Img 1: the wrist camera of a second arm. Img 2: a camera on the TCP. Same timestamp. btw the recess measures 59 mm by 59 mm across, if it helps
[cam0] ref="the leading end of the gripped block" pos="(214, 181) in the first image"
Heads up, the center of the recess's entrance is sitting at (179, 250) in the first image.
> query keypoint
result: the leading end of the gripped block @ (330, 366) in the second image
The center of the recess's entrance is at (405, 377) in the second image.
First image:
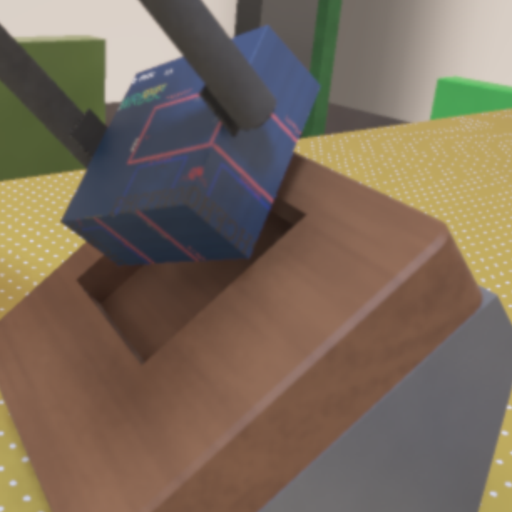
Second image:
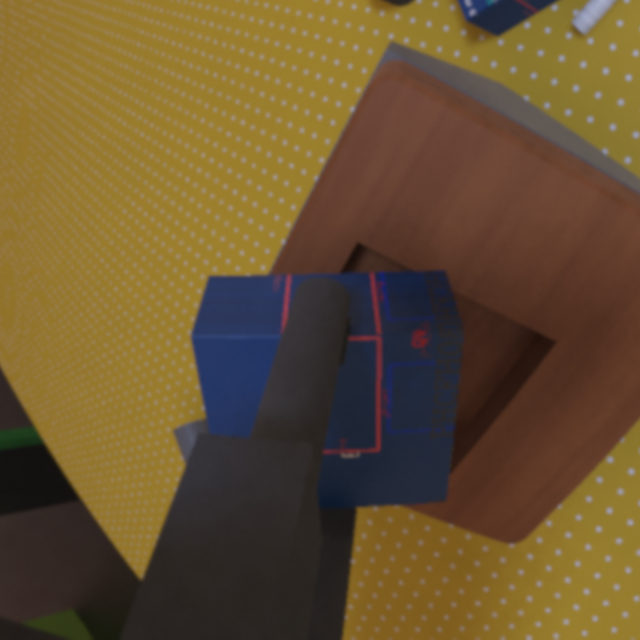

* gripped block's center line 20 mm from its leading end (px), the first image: (168, 138)
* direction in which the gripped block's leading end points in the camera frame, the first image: [0.67, 0.50, 0.56]
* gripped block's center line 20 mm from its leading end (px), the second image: (331, 420)
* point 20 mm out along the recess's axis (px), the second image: (401, 424)
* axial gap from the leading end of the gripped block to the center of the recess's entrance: 8.9 mm
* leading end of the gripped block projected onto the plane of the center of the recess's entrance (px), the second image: (335, 347)
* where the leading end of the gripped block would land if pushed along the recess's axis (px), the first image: (230, 202)

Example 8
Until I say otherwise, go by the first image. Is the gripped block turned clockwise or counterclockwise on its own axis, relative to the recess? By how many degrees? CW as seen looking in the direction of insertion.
counterclockwise, 28°

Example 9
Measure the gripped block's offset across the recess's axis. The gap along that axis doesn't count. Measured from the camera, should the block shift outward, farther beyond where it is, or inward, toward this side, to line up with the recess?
Inward

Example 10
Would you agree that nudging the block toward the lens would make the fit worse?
No

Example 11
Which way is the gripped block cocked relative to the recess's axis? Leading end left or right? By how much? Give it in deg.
right, 9°

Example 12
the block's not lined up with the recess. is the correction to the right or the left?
to the left

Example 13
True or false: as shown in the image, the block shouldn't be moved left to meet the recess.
False

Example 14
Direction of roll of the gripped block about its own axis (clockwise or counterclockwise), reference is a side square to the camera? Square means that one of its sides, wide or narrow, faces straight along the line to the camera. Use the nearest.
counterclockwise

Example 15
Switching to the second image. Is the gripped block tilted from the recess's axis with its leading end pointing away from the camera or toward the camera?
toward

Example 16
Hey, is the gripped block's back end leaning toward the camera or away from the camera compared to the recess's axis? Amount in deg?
away, 3°

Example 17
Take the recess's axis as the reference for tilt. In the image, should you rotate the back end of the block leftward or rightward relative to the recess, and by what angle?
Leftward, 9°

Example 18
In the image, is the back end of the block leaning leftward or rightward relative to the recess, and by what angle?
Rightward, 9°
